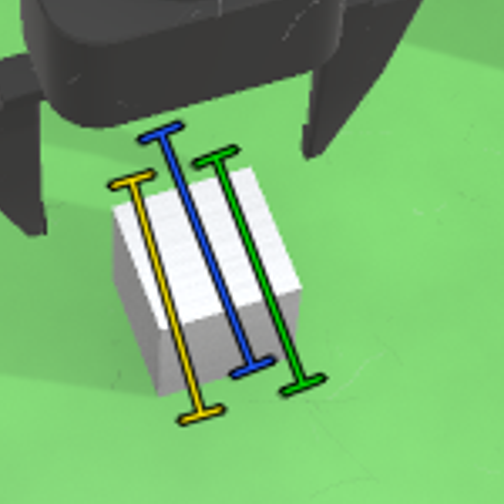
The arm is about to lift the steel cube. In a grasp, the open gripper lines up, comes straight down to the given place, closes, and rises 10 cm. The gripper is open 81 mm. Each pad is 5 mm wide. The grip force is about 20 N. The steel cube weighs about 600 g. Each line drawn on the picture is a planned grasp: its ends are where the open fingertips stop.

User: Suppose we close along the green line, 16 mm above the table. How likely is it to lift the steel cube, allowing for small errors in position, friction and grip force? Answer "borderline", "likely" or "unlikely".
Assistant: likely
